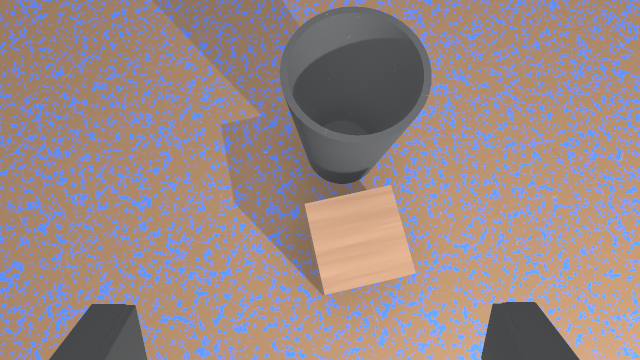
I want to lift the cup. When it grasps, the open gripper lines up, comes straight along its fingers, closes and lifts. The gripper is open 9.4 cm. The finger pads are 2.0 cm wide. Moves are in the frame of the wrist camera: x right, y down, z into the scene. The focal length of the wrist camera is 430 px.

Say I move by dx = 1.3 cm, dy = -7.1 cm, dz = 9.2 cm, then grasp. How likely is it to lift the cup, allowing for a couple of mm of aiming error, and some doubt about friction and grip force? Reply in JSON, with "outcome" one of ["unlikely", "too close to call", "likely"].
{"outcome": "likely"}

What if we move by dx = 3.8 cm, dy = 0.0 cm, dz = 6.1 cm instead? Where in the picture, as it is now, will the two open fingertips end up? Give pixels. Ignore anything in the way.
(296, 280) and (522, 279)

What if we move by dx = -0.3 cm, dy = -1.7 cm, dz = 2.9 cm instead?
(169, 253) and (445, 252)

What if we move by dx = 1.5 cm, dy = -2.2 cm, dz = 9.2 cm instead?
(252, 219) and (444, 219)

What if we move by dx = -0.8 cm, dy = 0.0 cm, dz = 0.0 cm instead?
(112, 332) and (456, 330)
